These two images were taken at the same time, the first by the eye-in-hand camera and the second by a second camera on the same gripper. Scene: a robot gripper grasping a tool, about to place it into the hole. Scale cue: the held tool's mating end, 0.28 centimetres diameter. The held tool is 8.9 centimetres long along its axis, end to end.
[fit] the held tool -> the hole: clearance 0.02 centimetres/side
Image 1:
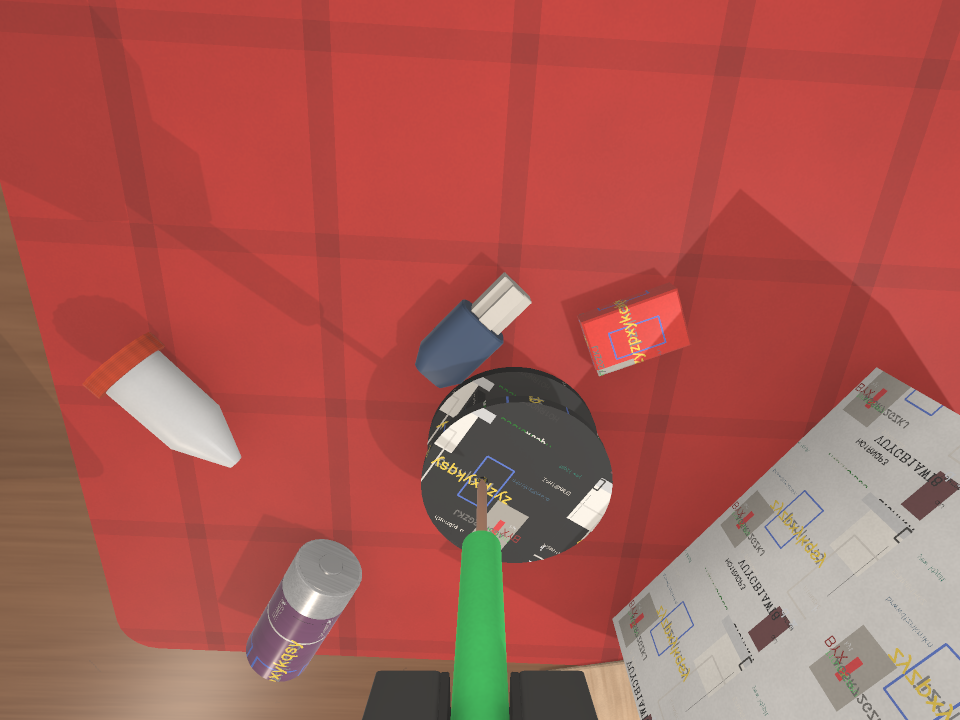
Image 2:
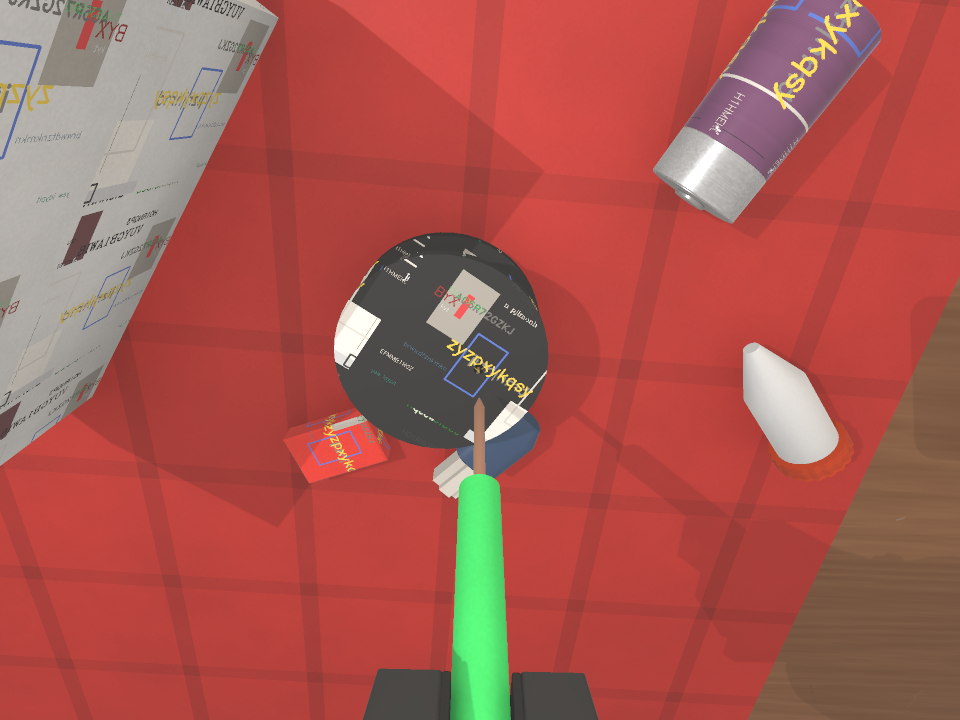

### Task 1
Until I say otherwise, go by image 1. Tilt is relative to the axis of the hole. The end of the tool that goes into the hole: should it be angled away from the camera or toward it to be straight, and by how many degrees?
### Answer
Toward the camera, 7°
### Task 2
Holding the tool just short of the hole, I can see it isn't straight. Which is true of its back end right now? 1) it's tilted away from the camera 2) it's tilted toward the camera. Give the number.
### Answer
2
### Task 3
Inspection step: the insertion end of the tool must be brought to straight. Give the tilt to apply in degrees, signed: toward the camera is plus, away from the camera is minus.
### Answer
7°
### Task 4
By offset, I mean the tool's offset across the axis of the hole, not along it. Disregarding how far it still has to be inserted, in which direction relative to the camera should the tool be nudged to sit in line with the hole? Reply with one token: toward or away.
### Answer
away
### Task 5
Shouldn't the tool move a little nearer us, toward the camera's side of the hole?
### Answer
No
